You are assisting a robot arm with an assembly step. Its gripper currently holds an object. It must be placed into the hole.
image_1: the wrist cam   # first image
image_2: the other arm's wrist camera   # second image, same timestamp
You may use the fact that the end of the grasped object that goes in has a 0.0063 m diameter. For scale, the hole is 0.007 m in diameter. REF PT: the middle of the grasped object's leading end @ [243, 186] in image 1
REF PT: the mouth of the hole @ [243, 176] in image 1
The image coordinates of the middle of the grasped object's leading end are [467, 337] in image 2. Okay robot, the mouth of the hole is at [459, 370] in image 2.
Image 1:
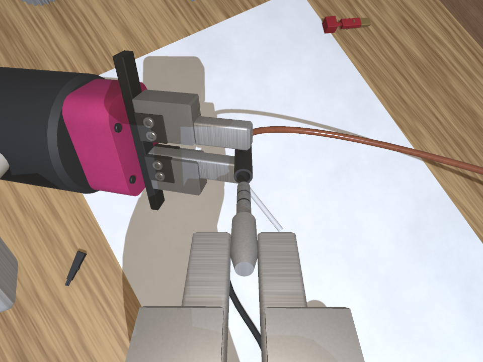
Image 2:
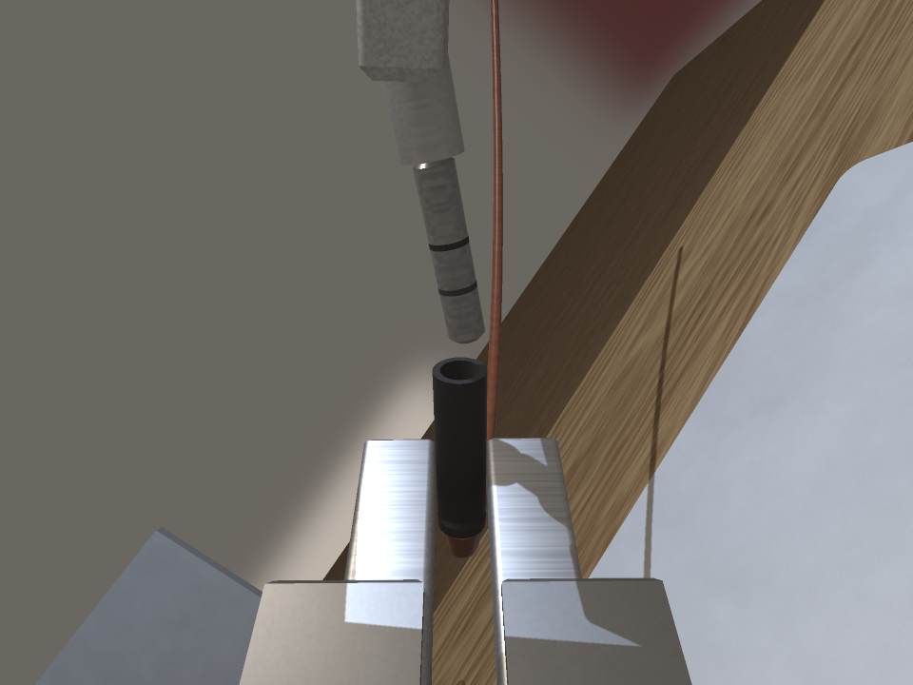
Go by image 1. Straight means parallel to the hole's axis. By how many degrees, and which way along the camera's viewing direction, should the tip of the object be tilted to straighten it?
9.6° toward the camera
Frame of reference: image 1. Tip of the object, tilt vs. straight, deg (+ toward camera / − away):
-9.6°
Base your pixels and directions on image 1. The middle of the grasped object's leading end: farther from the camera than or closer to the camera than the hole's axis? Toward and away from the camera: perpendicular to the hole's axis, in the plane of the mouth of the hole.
farther
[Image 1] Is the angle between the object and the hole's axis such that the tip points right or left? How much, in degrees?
0.2° left
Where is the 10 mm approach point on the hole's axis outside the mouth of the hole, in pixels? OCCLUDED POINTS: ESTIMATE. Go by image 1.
[243, 189]
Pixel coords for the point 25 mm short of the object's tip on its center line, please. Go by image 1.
[243, 215]
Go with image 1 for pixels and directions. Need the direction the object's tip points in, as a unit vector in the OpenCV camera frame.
[0.01, -0.47, 0.88]
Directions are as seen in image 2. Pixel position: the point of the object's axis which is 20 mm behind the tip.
[445, 222]
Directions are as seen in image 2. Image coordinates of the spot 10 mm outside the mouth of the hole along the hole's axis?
[459, 317]
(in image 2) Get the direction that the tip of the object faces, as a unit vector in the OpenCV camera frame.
[0.19, 0.88, 0.44]
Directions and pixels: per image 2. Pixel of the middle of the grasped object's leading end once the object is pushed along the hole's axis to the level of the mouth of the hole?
[467, 369]
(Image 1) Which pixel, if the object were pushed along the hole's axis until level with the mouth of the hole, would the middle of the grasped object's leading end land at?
[243, 178]
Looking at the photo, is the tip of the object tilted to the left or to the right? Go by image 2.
To the right.
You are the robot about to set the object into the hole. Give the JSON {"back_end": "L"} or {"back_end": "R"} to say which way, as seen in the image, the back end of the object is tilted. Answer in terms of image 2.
{"back_end": "L"}
